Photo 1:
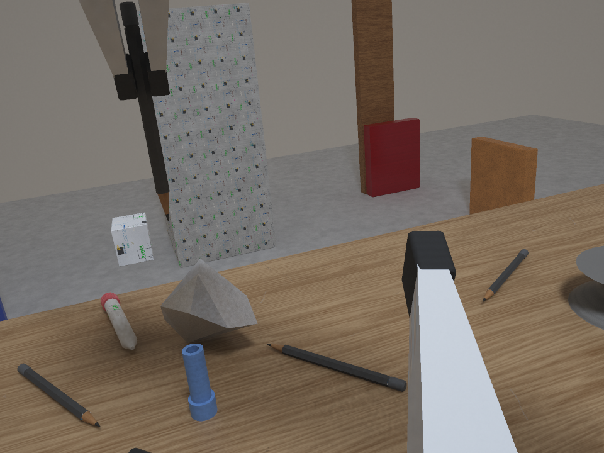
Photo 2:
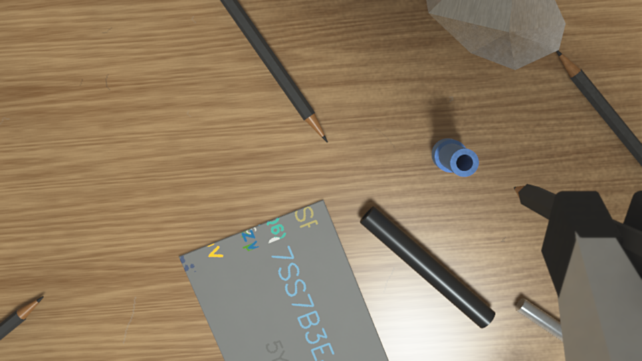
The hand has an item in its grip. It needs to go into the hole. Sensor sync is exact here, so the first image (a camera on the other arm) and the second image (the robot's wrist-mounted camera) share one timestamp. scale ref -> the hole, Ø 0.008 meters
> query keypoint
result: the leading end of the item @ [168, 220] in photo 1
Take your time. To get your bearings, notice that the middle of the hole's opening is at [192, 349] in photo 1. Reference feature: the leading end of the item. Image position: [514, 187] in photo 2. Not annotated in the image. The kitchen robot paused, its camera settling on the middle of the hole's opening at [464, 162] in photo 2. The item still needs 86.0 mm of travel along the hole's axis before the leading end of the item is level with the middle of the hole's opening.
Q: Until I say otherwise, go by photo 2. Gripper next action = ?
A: It's lined up and straight, so guide it straight in.
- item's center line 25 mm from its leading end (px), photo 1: [160, 177]
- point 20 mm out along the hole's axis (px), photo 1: [187, 321]
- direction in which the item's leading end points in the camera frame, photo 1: [0.09, 0.93, 0.35]
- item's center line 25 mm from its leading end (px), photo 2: [537, 199]
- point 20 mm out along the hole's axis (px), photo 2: [473, 167]
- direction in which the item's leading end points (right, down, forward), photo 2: [0.02, -0.13, 0.99]
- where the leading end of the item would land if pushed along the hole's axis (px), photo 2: [464, 162]
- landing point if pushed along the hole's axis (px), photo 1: [192, 349]
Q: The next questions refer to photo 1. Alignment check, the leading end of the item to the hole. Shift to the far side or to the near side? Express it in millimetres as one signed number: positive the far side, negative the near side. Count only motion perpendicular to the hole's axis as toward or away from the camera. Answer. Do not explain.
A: 0
